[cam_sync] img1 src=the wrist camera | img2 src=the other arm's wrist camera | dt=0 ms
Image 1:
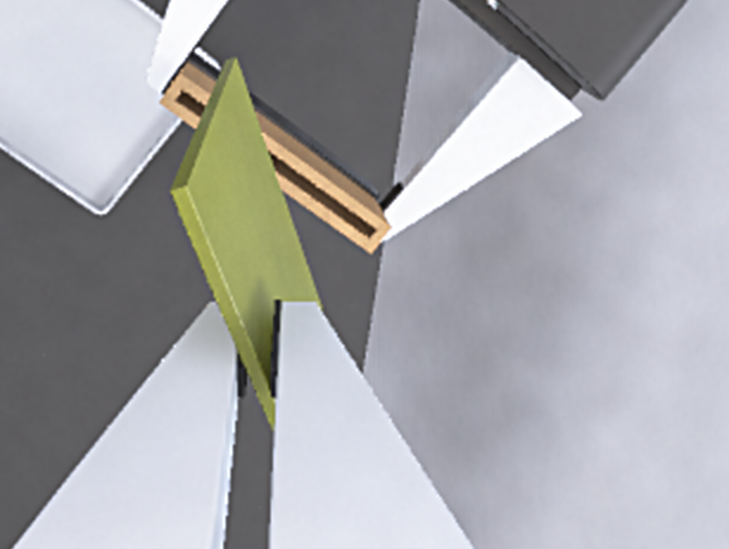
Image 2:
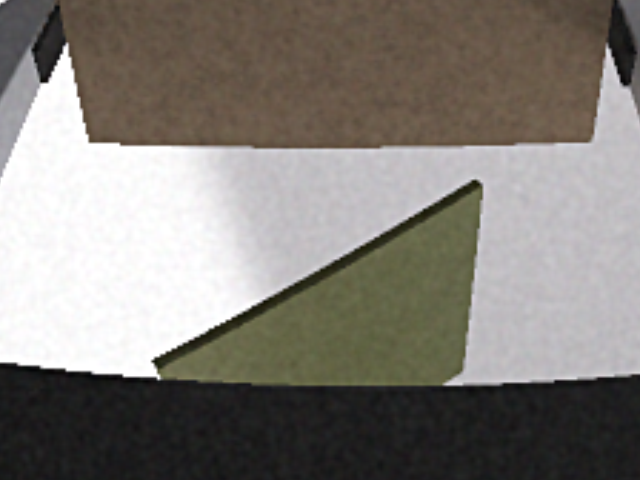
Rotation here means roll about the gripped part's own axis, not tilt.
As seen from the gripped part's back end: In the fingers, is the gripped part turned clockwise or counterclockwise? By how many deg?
17 degrees counterclockwise
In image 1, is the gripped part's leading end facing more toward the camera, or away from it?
Away
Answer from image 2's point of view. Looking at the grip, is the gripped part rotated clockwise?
Yes
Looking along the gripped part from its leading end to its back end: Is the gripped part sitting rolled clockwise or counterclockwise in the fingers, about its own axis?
Clockwise
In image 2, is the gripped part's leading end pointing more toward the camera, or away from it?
Toward
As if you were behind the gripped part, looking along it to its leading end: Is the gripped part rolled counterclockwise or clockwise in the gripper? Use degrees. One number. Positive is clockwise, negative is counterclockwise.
-17
